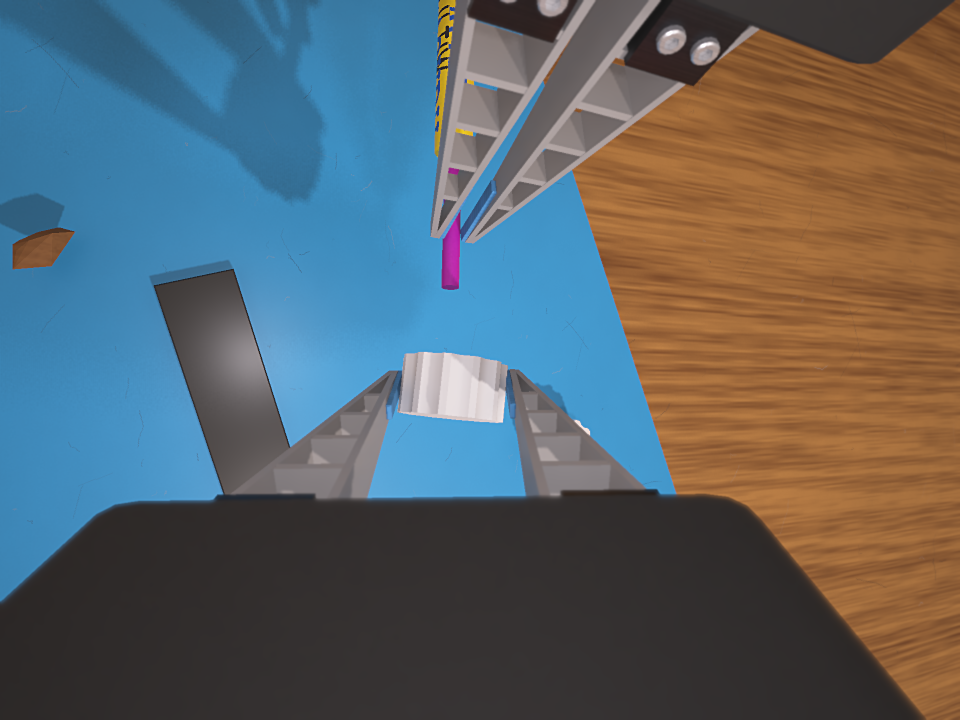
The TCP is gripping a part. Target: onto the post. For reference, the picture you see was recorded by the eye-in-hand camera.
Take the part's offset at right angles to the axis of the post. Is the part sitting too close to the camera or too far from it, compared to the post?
Too close
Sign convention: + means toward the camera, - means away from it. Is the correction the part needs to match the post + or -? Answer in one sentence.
The correction is -.
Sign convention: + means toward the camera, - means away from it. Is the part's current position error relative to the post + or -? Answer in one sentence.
The error is +.
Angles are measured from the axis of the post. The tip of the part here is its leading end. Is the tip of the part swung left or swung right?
It's swung right.
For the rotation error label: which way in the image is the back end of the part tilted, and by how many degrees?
Left, 5°
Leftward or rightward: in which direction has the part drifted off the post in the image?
Rightward
